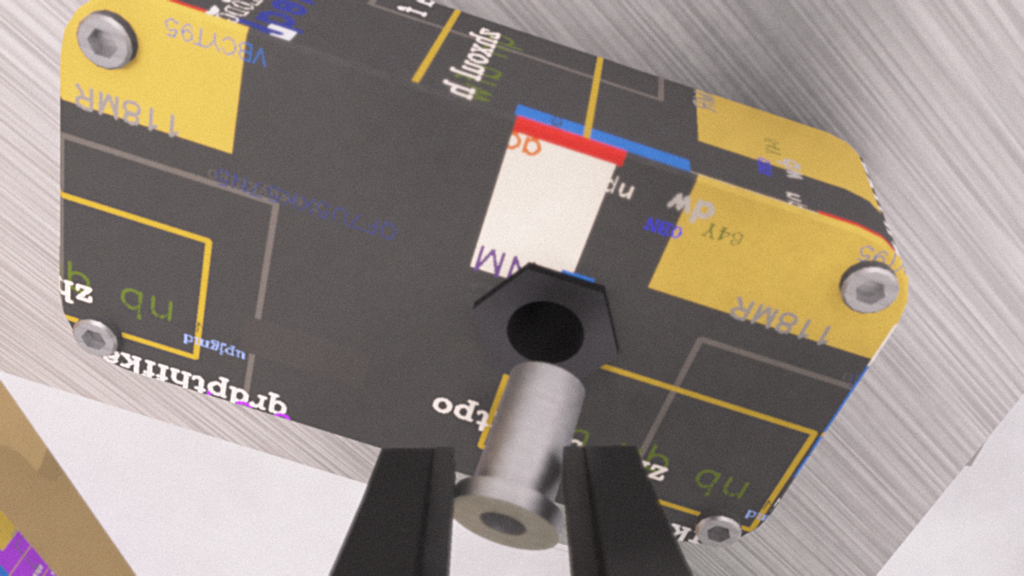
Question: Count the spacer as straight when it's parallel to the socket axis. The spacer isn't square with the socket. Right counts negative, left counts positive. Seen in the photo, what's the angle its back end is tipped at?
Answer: 7°

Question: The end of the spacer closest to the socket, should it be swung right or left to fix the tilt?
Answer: It should be swung left.

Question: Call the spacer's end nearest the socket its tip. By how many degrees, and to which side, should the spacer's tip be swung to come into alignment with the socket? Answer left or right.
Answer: 7 degrees, left

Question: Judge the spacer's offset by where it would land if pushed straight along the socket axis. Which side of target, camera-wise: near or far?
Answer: Far.

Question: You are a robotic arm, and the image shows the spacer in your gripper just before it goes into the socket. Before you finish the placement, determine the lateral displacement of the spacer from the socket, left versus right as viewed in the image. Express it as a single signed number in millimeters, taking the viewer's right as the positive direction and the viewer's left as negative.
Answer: +1 mm

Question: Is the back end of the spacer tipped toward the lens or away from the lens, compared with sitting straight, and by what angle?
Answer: Away from the lens, 20°

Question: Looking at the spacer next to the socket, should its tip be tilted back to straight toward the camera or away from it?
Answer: Its tip should be tilted back away from the camera.

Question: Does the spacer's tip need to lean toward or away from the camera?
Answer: It needs to lean away from the camera.
